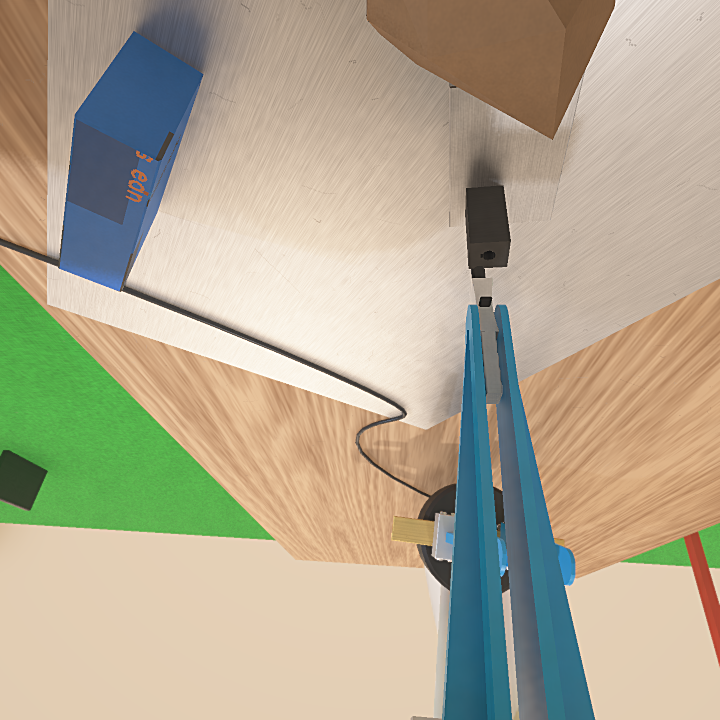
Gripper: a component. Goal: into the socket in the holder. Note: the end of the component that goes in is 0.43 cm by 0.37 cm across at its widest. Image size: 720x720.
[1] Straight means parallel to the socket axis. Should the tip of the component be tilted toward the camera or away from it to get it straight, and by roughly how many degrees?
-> Away from the camera, 3°

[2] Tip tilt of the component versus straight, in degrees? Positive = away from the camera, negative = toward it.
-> -3°

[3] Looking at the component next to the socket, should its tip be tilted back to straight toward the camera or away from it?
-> Its tip should be tilted back away from the camera.

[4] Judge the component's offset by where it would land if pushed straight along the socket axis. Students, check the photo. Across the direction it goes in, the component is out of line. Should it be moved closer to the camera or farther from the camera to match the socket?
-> Farther

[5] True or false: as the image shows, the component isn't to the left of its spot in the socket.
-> False

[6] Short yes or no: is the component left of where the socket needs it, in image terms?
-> Yes
